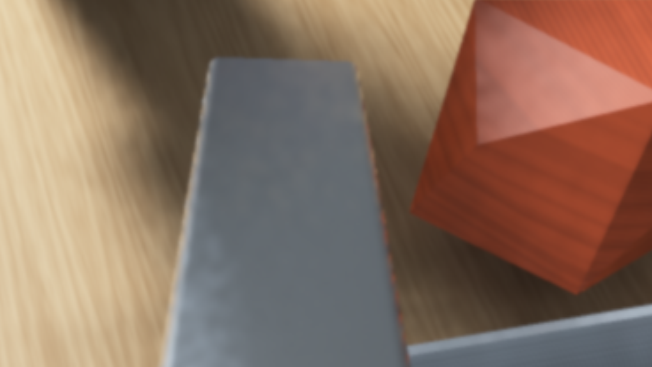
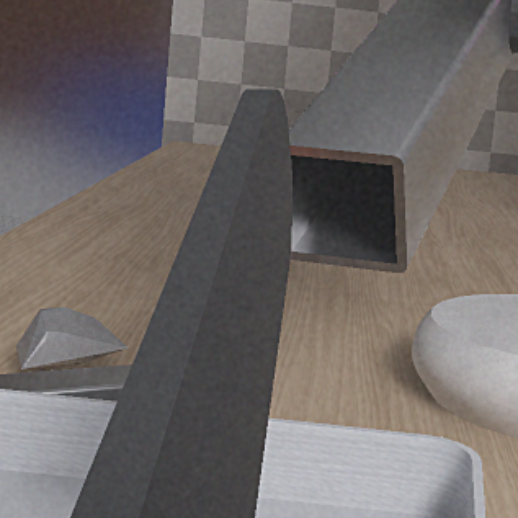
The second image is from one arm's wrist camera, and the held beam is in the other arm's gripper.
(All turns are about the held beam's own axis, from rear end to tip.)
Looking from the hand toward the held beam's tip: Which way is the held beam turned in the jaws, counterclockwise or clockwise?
clockwise

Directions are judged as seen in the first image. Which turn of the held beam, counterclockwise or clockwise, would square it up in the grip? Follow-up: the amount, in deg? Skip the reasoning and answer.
counterclockwise, 2°

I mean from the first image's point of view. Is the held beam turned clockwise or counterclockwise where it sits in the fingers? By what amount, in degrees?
clockwise, 2°
